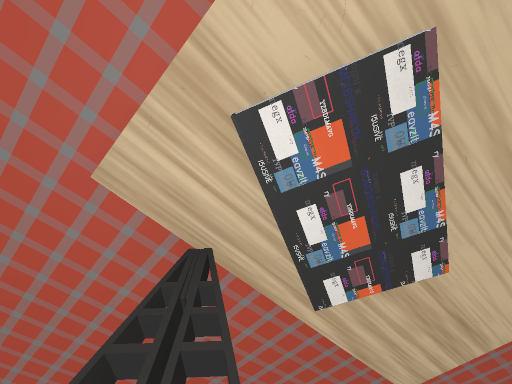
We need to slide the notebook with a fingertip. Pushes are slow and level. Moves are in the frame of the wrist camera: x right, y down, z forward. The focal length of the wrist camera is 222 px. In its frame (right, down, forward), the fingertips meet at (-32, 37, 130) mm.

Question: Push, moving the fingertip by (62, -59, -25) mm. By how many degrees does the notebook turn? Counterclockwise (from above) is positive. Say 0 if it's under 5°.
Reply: -29
